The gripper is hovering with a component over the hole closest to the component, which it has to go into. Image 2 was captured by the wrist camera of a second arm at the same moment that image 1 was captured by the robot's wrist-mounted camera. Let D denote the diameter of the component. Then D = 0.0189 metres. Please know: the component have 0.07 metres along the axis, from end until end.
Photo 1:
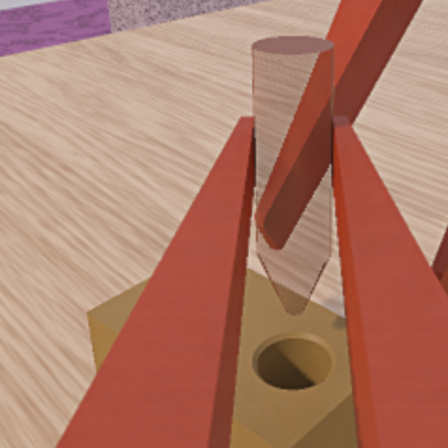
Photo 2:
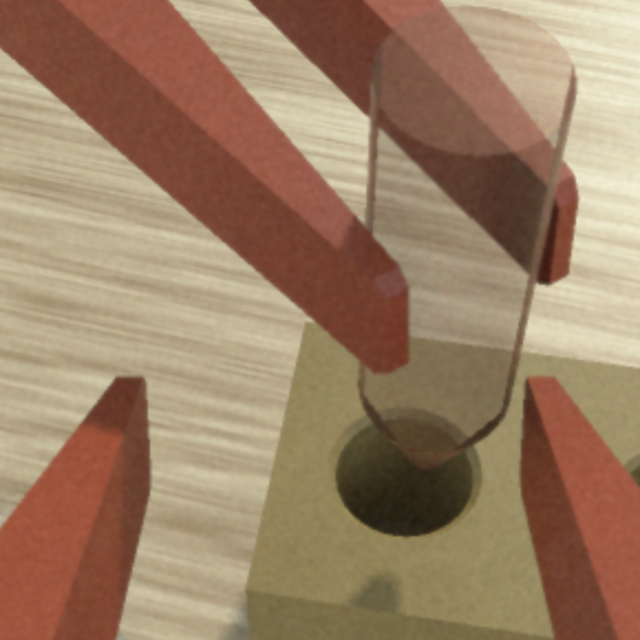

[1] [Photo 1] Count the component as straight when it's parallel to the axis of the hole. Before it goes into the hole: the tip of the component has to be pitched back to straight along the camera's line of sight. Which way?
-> Away from the lens

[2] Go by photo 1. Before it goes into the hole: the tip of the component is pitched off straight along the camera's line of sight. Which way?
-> Toward the lens

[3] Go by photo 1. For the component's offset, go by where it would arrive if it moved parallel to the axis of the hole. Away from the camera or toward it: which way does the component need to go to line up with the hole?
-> toward

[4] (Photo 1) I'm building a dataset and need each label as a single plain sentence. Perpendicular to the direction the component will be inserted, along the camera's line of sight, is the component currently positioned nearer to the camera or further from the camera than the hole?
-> It is positioned further from the camera.

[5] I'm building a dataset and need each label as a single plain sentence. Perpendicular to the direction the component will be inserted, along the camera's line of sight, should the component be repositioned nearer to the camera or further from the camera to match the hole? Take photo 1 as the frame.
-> It should be repositioned nearer to the camera.
